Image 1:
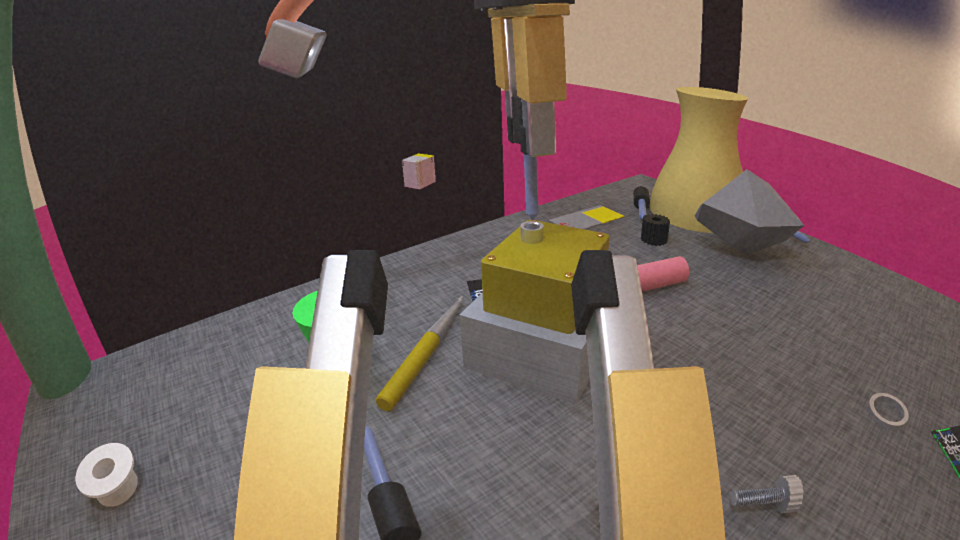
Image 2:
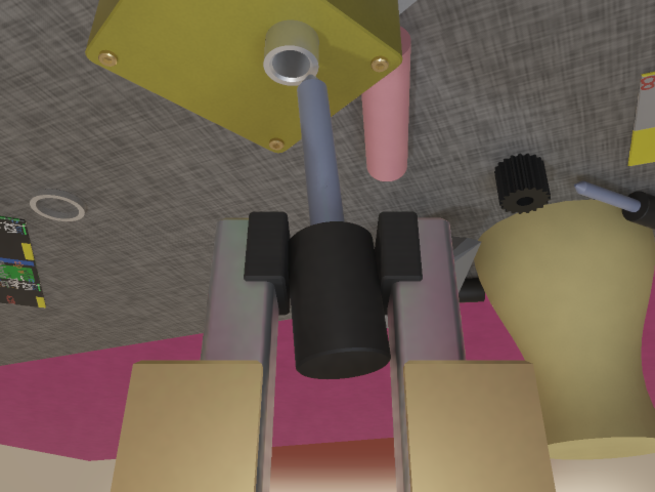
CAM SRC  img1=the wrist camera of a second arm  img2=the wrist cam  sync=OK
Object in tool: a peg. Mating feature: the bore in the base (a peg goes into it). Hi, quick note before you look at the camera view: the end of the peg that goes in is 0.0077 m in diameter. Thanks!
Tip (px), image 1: (532, 219)
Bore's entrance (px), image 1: (532, 225)
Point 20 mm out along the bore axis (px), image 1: (532, 195)
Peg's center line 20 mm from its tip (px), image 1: (531, 188)
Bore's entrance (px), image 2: (291, 66)
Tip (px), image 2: (310, 76)
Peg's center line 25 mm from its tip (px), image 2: (319, 153)
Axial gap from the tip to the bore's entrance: 1.6 mm
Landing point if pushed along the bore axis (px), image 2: (310, 71)
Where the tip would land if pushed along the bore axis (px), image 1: (532, 222)
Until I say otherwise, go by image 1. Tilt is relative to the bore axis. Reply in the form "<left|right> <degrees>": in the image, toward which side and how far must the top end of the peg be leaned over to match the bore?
right 2
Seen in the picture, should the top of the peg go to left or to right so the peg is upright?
right
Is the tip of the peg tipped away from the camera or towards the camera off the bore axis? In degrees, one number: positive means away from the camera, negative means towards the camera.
-6
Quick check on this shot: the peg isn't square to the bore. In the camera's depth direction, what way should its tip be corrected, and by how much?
Away from the camera, 6°
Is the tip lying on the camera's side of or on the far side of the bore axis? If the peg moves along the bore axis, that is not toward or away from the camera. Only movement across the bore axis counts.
Far side
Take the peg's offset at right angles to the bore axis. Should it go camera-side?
Yes.
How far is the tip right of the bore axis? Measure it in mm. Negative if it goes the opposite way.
0.4
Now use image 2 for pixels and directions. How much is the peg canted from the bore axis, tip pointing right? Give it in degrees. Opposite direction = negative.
-6
